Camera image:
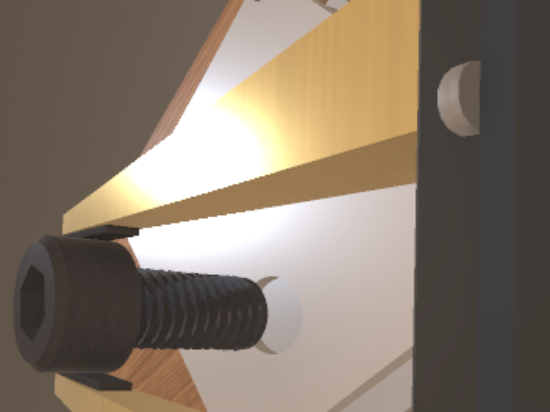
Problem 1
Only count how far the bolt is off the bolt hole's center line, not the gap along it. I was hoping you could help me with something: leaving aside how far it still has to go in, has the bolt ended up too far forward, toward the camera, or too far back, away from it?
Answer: back
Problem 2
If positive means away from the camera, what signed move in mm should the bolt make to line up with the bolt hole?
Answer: -1 mm
